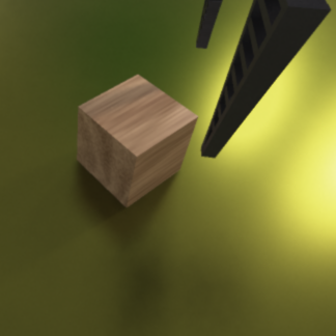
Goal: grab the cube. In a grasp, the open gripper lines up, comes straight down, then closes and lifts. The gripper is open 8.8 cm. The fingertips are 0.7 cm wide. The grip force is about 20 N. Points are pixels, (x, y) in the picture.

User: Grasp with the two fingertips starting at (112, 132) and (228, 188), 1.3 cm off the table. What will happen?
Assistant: A finger hits the cube on the way in.
